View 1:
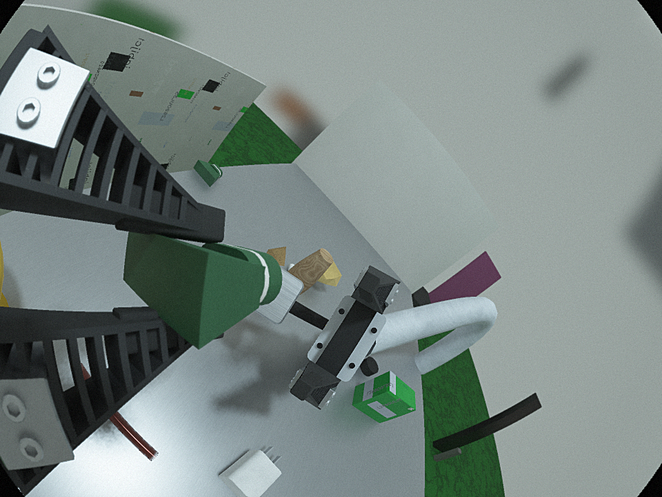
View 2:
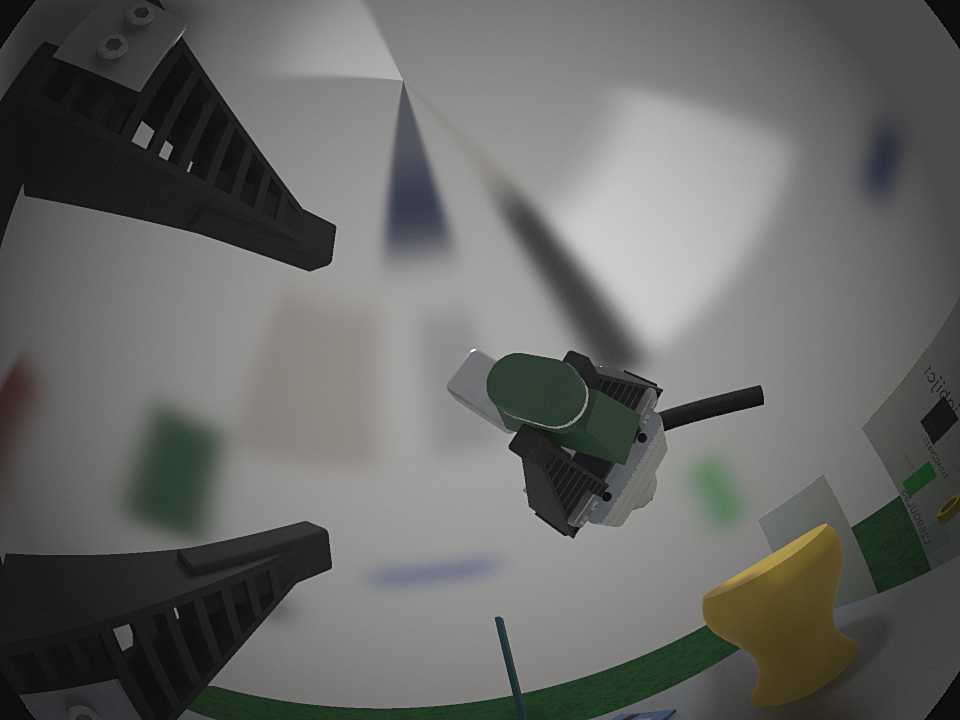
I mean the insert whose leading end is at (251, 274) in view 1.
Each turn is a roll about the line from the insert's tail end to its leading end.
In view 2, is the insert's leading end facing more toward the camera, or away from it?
Toward

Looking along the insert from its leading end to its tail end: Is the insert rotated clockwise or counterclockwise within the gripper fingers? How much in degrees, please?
Counterclockwise, 12.6°

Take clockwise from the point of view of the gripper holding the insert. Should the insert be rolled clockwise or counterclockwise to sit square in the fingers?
Counterclockwise

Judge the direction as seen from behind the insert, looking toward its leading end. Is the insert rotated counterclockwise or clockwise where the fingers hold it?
Clockwise
